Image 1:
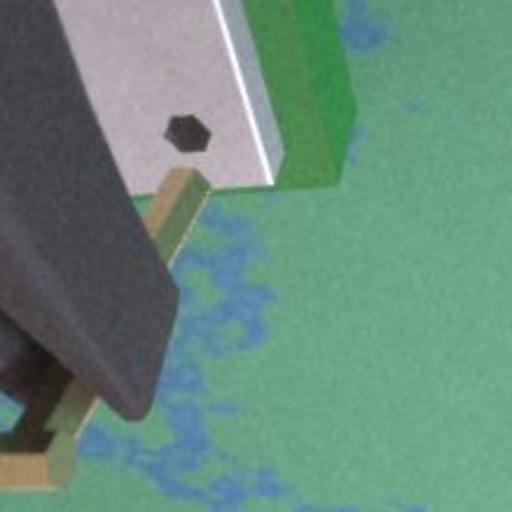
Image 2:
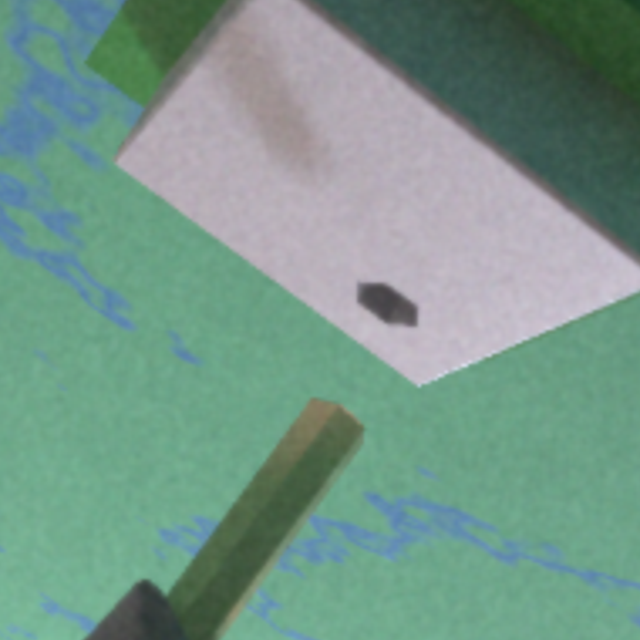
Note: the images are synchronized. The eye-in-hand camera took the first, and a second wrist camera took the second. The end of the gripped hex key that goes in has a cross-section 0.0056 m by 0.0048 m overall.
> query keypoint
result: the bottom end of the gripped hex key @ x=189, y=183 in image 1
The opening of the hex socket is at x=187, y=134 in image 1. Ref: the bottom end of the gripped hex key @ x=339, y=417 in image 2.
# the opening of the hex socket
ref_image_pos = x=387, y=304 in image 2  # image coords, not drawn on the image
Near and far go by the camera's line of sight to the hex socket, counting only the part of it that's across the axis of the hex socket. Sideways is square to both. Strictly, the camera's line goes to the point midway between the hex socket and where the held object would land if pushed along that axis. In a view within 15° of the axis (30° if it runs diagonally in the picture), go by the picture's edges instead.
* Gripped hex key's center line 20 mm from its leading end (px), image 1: x=128, y=289
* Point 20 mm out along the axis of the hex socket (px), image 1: x=143, y=223
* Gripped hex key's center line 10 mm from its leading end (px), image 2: x=266, y=517
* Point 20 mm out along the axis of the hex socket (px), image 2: x=260, y=517
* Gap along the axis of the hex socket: 9 mm
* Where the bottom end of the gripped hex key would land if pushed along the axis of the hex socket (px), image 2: x=395, y=324
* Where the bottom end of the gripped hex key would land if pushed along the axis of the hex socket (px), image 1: x=206, y=145
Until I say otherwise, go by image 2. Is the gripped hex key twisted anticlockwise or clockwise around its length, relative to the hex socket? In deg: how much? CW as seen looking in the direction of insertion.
2° clockwise
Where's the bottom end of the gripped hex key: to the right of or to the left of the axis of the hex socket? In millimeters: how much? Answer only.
1 mm right
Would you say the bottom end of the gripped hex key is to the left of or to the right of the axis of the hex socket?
Right
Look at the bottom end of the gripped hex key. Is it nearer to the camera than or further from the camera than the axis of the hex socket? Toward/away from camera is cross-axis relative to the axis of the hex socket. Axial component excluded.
Further
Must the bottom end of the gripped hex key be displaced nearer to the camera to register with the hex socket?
Yes
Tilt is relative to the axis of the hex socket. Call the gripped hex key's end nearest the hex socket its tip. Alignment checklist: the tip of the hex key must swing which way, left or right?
left
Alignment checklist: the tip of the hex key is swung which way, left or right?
right
